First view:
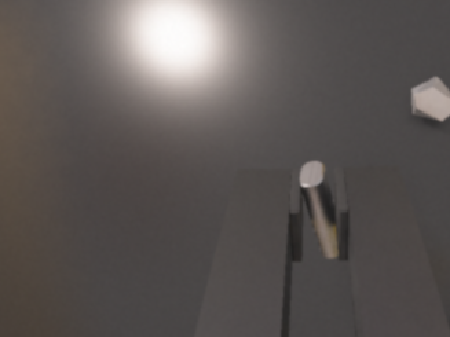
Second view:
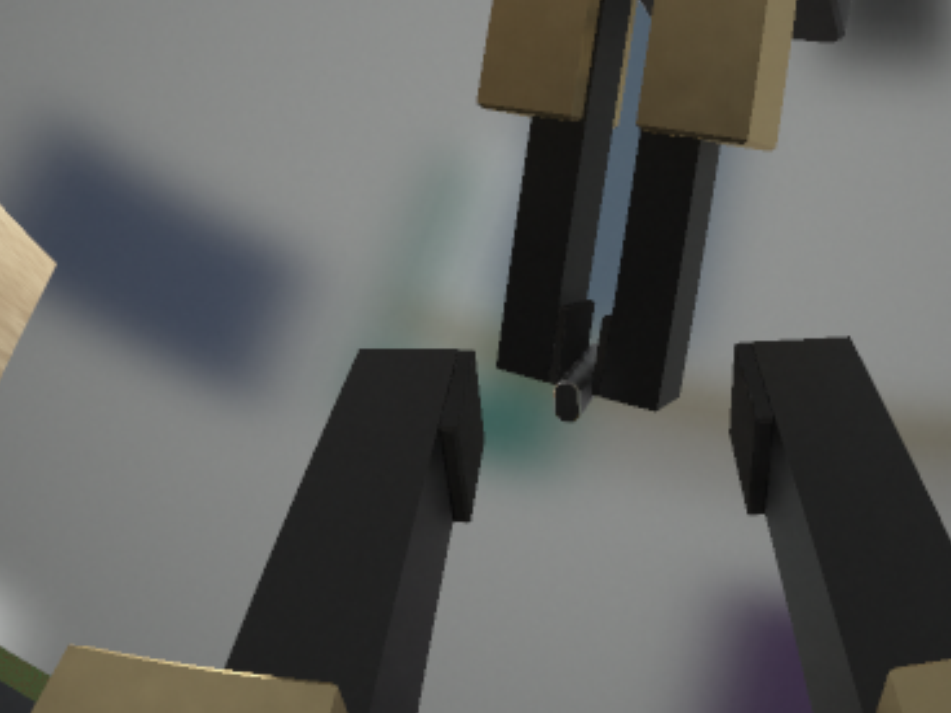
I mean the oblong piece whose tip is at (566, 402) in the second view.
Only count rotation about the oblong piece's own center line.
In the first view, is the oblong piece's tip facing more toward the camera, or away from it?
away
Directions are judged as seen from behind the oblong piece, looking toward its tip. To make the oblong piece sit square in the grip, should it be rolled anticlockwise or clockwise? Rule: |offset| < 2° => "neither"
anticlockwise
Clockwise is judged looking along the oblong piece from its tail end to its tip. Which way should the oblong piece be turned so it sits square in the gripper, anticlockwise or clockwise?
anticlockwise
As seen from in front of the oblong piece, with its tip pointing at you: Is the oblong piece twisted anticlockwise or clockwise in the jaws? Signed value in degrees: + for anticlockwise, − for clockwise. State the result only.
7
